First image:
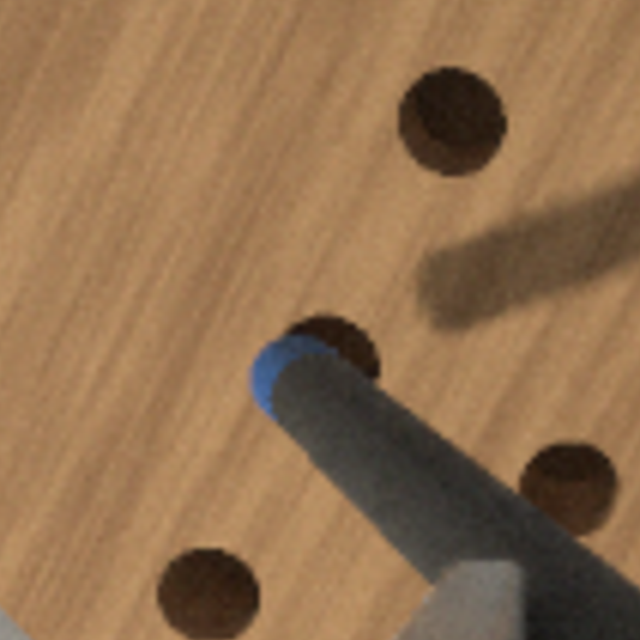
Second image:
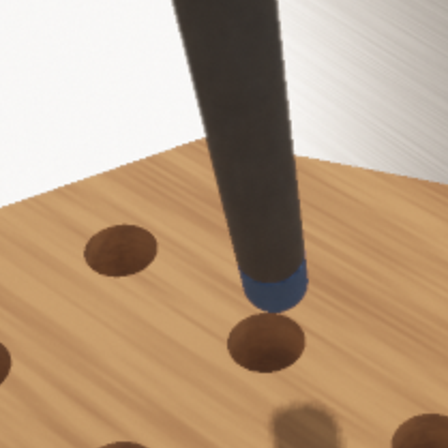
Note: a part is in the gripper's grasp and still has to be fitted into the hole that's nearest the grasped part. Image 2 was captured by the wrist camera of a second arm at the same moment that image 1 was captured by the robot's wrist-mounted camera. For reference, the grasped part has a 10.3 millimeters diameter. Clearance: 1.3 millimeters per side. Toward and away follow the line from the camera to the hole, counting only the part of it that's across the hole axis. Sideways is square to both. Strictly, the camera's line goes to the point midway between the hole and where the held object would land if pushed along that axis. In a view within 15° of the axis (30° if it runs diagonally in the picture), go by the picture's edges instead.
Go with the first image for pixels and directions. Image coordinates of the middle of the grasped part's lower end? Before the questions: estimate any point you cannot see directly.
(293, 376)
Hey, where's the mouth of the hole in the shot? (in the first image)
(326, 366)
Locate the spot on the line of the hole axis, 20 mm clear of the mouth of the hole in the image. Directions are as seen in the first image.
(302, 408)
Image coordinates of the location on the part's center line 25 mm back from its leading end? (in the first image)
(341, 420)
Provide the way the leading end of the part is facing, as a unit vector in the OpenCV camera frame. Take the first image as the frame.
[-0.42, -0.21, 0.88]
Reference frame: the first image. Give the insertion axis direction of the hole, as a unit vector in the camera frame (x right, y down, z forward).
[-0.08, -0.27, 0.96]
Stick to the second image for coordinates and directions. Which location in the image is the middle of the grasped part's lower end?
(275, 284)
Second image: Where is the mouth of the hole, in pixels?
(266, 342)
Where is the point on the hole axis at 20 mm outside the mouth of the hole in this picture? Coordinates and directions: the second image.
(259, 256)
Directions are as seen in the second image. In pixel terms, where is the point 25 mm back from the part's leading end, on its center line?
(263, 214)
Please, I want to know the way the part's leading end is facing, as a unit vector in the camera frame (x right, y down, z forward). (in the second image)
[0.00, 0.31, 0.95]
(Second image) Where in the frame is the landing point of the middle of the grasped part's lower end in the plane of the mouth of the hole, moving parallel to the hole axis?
(279, 333)
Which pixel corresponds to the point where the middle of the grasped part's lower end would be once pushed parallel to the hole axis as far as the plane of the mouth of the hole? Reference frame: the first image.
(307, 353)
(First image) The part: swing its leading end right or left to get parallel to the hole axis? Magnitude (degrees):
15° right
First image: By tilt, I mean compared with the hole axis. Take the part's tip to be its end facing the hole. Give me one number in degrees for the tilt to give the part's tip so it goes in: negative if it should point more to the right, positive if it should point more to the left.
-15°
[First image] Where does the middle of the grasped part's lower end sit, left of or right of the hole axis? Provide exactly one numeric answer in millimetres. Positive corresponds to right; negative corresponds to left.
-2.8
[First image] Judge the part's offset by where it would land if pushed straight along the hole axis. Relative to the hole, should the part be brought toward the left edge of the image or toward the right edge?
It should be brought toward the right edge.
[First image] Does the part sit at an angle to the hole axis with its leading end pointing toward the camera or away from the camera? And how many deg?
13° away
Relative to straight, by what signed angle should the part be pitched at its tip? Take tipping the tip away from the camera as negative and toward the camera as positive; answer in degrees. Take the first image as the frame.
+13°
